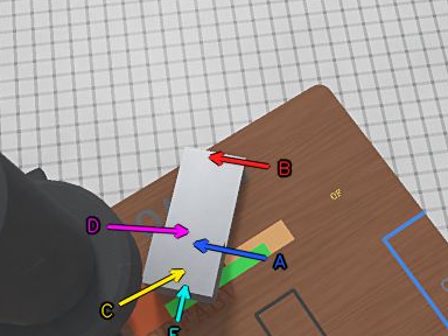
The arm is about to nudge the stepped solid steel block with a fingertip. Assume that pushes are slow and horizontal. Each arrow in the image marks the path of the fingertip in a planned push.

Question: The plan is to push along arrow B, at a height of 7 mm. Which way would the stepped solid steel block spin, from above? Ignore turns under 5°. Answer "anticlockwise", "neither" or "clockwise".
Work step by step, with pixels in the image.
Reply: The push goes from (267, 166) to (211, 157).
In the image, it goes mostly left.
The center of mass is at (194, 239).
The push's line passes above the center of mass.
Pushing left, above the center of mass, turns it counterclockwise.
Answer: anticlockwise
